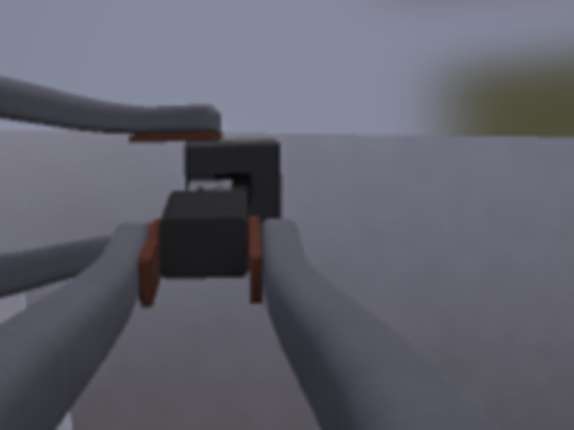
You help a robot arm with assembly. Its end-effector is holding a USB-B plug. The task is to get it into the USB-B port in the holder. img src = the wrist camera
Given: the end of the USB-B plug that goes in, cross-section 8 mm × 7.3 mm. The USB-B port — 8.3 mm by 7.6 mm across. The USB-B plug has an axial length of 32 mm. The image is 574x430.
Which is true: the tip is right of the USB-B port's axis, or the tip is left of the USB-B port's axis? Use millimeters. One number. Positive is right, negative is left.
-4.7
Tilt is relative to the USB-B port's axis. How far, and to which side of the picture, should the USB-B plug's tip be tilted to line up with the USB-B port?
2° to the left
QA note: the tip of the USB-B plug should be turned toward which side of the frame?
Left
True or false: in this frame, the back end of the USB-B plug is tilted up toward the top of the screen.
False
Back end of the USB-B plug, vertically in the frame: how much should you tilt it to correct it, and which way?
7°, up
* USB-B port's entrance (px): (233, 191)
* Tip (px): (211, 199)
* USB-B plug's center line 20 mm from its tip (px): (206, 227)
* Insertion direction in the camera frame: [-0.06, -0.02, 1.00]
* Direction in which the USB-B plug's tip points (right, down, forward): [-0.02, -0.14, 0.99]
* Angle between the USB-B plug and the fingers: 0°
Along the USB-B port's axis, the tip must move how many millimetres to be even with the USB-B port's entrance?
Unclear from nearly end-on: probably 0 to 15 mm. A side view would settle it.
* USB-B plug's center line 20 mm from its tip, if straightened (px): (211, 214)
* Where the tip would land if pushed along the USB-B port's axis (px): (211, 191)
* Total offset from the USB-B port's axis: 4.7 mm
